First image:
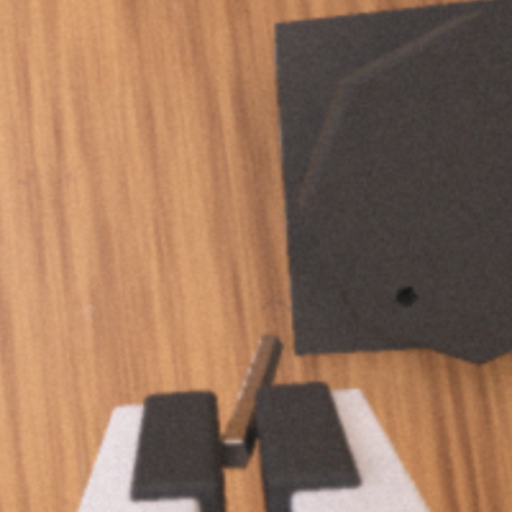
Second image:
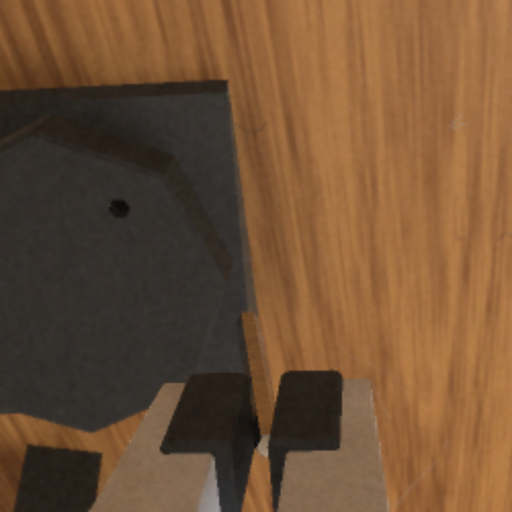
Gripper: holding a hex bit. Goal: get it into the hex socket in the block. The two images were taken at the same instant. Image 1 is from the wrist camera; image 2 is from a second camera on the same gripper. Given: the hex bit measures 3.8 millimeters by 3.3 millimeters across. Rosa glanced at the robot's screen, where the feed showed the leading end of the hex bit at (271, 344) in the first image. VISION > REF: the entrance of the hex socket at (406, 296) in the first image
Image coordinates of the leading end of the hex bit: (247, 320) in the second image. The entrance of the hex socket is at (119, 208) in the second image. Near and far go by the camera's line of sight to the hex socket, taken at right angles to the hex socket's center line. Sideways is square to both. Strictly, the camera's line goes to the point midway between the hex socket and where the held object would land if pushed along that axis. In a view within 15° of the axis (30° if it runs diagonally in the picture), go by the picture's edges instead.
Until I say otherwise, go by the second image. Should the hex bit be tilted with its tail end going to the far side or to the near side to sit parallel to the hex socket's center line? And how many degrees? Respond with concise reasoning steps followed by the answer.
Tip at (247, 320)
30 mm back along its center line: (265, 424)
If it were straight, that would be at (237, 415)
The difference has a component of 0.8 px to the far side
At about 6.74 px/mm, that's 0.8 / 6.74 = 0.1 mm
Its tail end leans asin(0.1 / 30) = 0° that way
=> 0°
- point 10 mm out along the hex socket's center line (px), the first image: (416, 313)
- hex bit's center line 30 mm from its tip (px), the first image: (241, 434)
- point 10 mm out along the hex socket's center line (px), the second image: (109, 224)
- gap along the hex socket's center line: 39.9 mm
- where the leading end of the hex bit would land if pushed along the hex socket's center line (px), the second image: (256, 238)
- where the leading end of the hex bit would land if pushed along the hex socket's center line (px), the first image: (267, 268)
